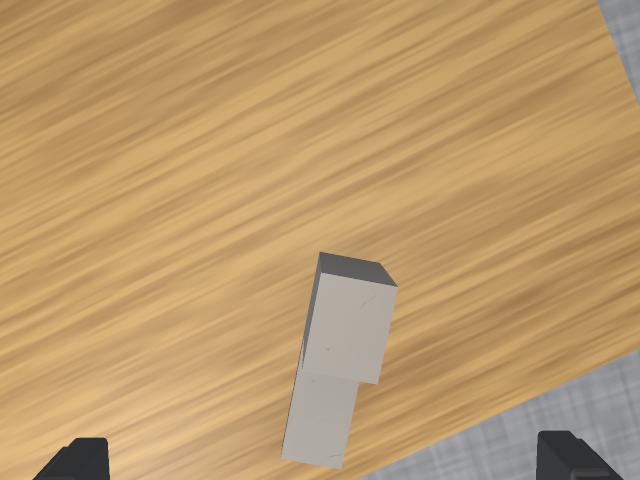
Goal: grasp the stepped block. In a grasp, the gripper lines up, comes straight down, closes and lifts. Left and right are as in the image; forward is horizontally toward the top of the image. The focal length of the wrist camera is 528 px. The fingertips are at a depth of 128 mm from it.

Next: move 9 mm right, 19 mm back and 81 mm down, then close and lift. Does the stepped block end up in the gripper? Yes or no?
No
